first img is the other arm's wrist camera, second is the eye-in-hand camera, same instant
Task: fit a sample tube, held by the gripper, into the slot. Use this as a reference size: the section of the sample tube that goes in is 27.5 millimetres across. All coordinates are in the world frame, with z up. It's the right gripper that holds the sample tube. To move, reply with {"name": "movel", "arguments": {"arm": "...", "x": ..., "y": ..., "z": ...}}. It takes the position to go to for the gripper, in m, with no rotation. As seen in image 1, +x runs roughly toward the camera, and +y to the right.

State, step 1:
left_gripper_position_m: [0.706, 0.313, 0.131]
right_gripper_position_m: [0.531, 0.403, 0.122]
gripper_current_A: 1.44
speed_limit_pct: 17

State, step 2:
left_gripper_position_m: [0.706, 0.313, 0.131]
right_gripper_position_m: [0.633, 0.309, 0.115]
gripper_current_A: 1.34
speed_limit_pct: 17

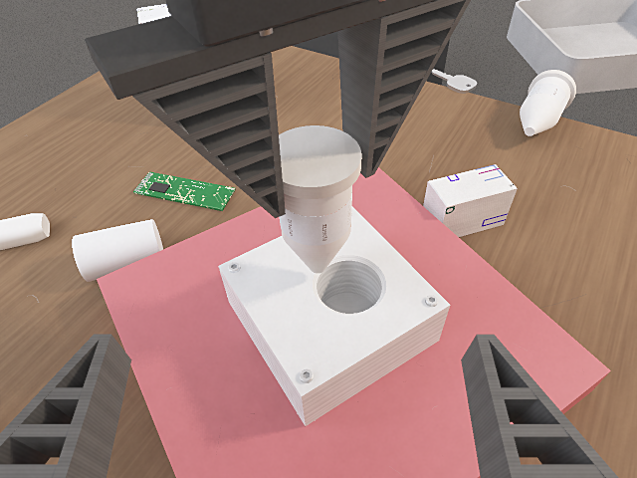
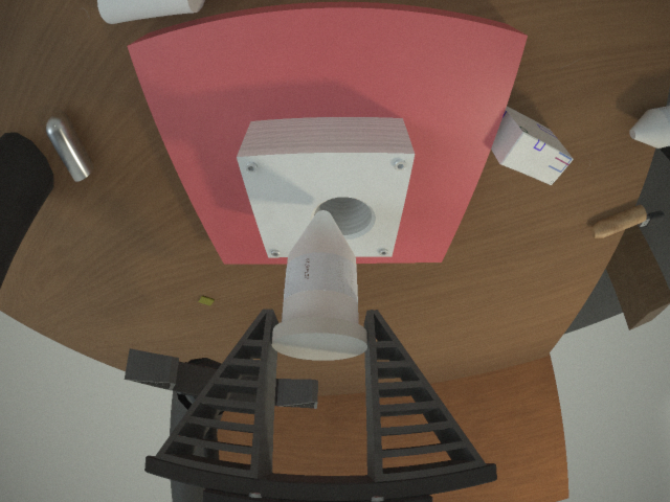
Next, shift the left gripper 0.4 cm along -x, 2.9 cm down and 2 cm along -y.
{"name": "movel", "arguments": {"arm": "left", "x": 0.702, "y": 0.293, "z": 0.102}}
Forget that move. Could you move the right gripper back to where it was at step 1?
{"name": "movel", "arguments": {"arm": "right", "x": 0.531, "y": 0.403, "z": 0.122}}
